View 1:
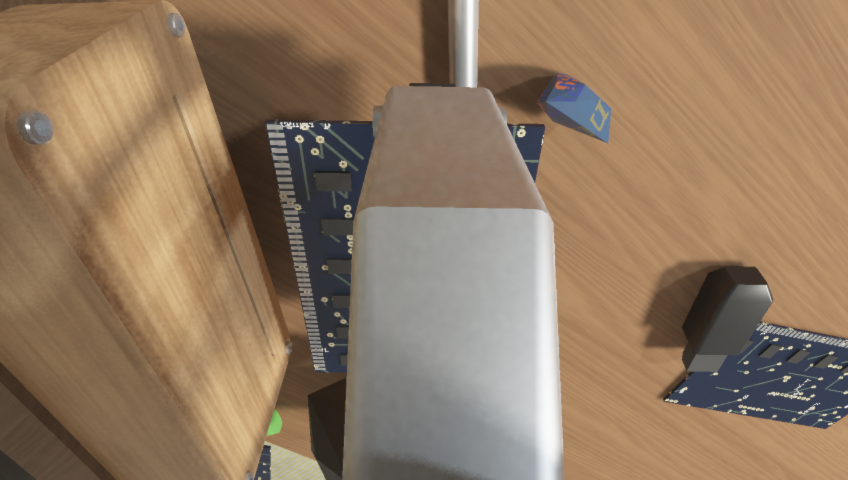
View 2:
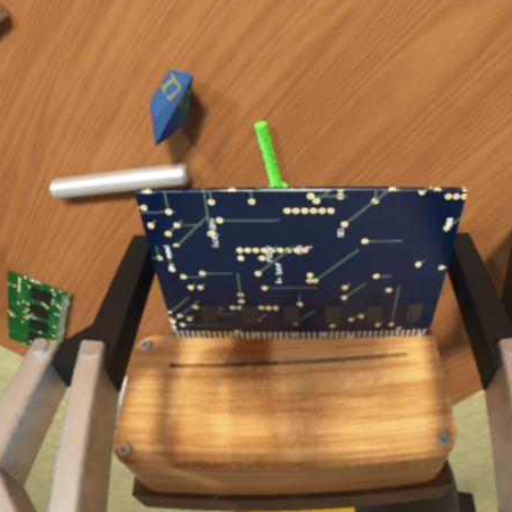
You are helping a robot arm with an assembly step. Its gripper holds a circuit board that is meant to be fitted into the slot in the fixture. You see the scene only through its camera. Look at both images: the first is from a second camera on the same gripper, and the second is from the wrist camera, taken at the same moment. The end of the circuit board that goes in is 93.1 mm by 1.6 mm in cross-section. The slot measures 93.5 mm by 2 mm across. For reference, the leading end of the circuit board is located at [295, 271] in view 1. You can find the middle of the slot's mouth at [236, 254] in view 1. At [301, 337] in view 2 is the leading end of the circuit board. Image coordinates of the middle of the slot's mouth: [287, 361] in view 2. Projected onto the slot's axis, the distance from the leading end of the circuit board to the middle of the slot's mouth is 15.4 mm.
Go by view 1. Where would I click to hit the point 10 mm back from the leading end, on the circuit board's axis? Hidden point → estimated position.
[330, 271]
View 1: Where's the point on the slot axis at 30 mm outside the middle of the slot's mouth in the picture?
[342, 254]
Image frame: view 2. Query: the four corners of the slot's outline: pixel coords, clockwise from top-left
[175, 362], [401, 351], [402, 355], [175, 366]
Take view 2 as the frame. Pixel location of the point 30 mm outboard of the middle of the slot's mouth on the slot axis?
[280, 313]
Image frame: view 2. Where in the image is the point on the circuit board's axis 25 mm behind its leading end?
[301, 289]
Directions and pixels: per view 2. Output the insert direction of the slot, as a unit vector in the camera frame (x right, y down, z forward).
[0.06, 0.76, 0.65]
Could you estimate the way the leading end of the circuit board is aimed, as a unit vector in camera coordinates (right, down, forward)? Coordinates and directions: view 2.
[0.01, 0.78, 0.62]
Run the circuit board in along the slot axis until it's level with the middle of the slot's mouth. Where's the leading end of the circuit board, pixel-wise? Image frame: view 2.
[304, 360]
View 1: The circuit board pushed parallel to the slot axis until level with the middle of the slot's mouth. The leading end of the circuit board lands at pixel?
[243, 271]
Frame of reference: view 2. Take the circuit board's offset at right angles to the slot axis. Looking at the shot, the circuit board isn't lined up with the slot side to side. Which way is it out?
Right
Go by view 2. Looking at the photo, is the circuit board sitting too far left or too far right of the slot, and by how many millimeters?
Too far right, 7 mm
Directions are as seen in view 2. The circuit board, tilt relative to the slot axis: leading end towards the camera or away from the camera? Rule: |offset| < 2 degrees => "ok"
ok
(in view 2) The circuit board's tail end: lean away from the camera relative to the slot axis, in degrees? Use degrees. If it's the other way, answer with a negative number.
2
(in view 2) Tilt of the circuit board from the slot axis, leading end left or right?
Left
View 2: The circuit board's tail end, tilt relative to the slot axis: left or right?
Right
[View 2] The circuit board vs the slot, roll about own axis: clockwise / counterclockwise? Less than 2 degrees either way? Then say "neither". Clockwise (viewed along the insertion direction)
neither
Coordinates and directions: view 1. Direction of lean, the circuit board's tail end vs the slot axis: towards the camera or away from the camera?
Away
